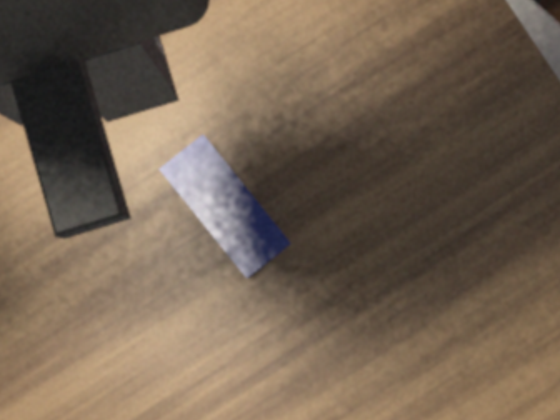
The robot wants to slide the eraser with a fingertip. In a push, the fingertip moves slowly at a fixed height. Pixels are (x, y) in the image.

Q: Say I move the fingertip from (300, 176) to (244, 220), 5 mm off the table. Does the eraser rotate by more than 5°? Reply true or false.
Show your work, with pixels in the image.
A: In the image, it goes mostly left.
The center of mass is at (226, 207).
The push's line passes below the center of mass.
Pushing left, below the center of mass, turns it clockwise.
Answer: true
